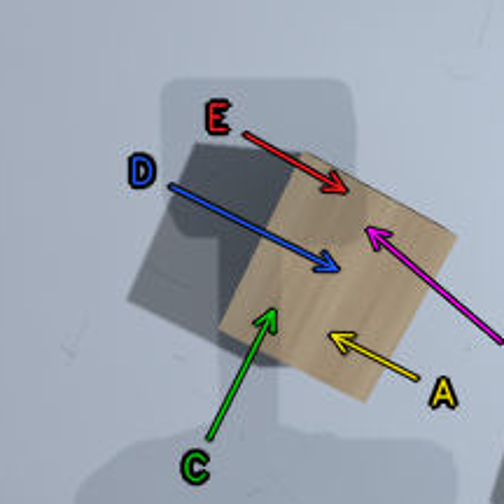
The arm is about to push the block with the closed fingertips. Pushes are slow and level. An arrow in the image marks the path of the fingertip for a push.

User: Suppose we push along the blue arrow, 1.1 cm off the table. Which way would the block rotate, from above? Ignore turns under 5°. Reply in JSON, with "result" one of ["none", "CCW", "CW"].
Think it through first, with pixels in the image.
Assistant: The push goes from (171, 186) to (336, 269).
In the image, it goes mostly right.
The center of mass is at (336, 273). Projected to the push's height, it's at (337, 269).
The push's line passes through the center of mass.
Pushing right, through the center of mass, slides it with almost no turn.
Answer: {"result": "none"}
